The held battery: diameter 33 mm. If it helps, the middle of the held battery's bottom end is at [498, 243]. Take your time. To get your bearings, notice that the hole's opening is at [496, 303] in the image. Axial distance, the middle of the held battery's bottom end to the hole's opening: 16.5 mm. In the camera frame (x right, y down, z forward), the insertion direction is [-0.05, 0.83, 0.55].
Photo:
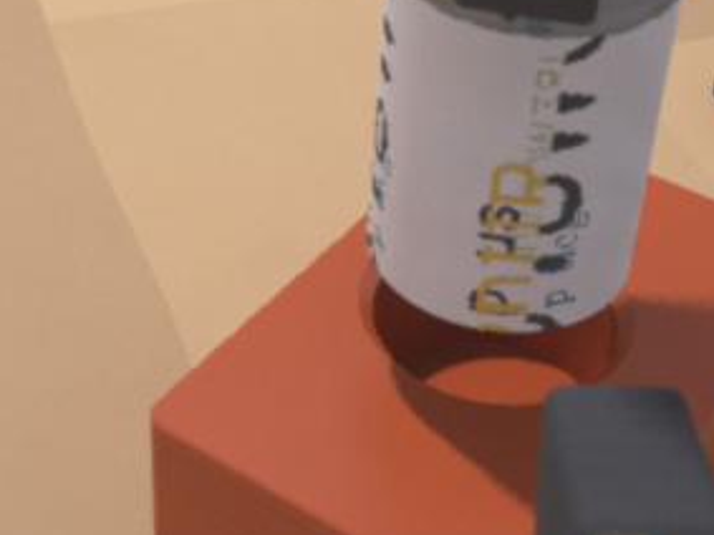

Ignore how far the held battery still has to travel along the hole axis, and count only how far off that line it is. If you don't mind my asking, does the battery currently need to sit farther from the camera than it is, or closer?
farther

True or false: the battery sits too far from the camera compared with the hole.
False

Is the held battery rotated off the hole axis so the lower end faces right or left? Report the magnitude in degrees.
0°

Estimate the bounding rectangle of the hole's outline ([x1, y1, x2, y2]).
[372, 225, 620, 393]

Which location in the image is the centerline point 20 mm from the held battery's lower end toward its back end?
[515, 113]

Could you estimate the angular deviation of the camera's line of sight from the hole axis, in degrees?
49

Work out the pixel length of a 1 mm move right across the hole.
7.4

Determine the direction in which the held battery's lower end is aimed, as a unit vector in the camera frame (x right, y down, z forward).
[-0.05, 0.83, 0.55]

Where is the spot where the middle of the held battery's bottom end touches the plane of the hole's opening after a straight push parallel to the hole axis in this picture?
[485, 340]
